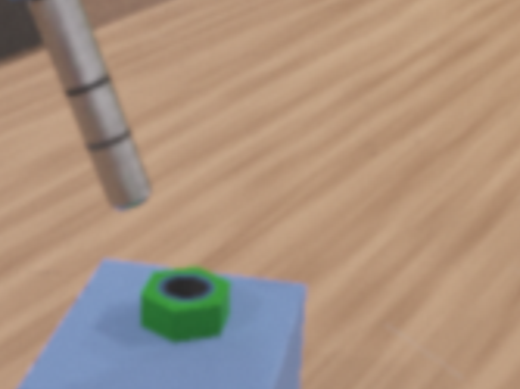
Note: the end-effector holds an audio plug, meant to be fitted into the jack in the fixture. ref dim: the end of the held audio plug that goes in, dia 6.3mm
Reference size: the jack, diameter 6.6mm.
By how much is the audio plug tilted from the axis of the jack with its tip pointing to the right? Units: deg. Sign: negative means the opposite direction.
19.7
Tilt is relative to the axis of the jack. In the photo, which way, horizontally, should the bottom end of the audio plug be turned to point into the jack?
Left
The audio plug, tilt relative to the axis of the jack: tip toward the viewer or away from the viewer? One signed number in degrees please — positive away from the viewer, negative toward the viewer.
-8.3
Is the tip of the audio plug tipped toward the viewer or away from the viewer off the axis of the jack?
Toward
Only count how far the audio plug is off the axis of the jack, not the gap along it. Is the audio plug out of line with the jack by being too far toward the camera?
Yes
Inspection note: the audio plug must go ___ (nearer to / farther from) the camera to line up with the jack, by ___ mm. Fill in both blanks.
Farther from, 6.6 mm
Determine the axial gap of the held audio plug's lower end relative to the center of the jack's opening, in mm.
16.6 mm
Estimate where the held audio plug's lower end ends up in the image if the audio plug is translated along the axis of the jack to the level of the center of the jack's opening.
(135, 310)
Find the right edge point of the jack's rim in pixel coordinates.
(208, 287)
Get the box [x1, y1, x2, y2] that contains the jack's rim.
[163, 276, 208, 298]
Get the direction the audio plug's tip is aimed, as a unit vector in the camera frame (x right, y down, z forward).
[0.32, 0.88, 0.37]
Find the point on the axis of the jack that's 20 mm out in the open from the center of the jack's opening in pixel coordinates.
(187, 160)
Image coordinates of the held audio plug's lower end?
(133, 203)
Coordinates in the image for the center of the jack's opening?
(186, 287)
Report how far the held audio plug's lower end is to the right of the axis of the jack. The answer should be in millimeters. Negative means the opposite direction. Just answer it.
-7.3
